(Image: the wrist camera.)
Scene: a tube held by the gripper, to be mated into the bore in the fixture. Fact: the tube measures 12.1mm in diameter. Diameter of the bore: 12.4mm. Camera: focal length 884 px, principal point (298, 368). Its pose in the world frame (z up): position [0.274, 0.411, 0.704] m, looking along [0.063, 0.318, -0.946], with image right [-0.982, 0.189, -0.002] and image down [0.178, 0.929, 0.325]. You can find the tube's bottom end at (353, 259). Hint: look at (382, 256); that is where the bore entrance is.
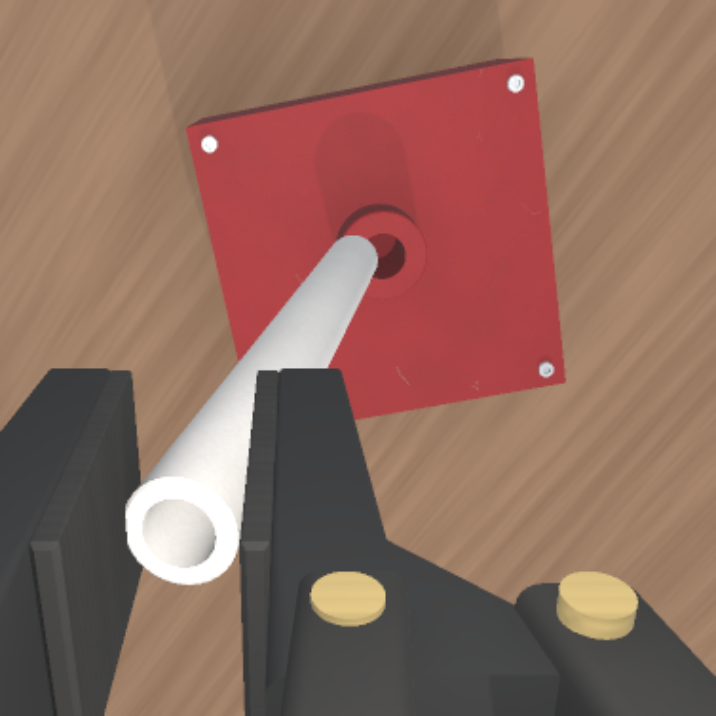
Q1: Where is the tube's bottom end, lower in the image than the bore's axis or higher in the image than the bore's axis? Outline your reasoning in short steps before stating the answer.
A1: Leading end at (353, 259), bore at (382, 256)
Gap along the axis ≈ 20.1 mm
Pushed straight in, it lands at (348, 244)
Its miss has a component of 12.4 px toward the top of the picture
Scale that way ≈ 3.71 px/mm
Offset = 12.4 / 3.71 = 3.3 mm
Final answer: higher
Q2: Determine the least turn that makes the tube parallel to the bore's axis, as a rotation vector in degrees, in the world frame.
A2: [-2, -10, 0]
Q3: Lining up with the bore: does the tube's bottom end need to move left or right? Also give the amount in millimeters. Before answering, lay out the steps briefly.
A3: Leading end at (353, 259), bore at (382, 256)
Gap along the axis ≈ 20.1 mm
Pushed straight in, it lands at (348, 244)
Its miss has a component of 34.3 px left
Scale that way ≈ 3.75 px/mm
Offset = 34.3 / 3.75 = 9.1 mm
Final answer: right, 9.1 mm
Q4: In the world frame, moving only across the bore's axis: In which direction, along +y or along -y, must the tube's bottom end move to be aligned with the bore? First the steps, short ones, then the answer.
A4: Move right ≈ 9.2 mm, along [-0.98, 0.19, 0.00]
Move toward the bottom of the picture ≈ 3.3 mm, along [0.19, 0.98, 0.00]
y: 9.2 × 0.19 + 3.3 × 0.98 = 5.0 mm
Final answer: +y
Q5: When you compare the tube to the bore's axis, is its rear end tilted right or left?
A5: left
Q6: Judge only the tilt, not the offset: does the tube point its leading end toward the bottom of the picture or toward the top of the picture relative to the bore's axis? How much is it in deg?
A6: 0°
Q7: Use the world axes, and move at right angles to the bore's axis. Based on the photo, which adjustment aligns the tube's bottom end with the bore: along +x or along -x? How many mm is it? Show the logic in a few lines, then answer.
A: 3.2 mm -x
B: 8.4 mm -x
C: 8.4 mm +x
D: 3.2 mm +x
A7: Move right ≈ 9.2 mm, along [-0.98, 0.19, 0.00]
Move toward the bottom of the picture ≈ 3.3 mm, along [0.19, 0.98, 0.00]
x: 9.2 × -0.98 + 3.3 × 0.19 = -8.4 mm
Final answer: B
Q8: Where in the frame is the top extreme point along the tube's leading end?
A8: (353, 235)
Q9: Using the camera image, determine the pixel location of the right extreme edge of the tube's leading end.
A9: (377, 260)
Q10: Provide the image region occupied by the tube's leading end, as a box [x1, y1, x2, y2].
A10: [328, 235, 377, 283]
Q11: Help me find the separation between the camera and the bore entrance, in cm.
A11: 23.9 cm
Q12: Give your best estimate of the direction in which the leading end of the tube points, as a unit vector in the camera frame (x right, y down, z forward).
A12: [0.18, -0.31, 0.93]
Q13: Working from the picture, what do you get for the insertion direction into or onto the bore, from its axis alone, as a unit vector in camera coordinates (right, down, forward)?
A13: [0.00, -0.32, 0.95]
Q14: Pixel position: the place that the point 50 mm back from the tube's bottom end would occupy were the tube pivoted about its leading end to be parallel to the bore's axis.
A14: (367, 314)
